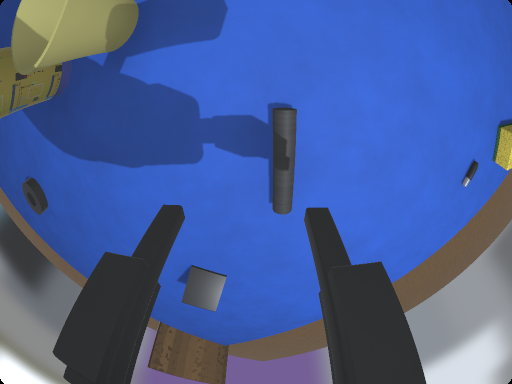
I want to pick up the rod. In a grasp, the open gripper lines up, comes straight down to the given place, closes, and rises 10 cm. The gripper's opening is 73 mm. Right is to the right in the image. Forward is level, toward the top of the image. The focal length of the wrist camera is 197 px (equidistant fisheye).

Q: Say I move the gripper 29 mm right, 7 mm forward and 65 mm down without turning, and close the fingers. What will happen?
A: It's held firmly, and lifts cleanly.

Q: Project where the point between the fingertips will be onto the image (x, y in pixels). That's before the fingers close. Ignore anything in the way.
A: (282, 159)

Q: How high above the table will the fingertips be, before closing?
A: 7 mm
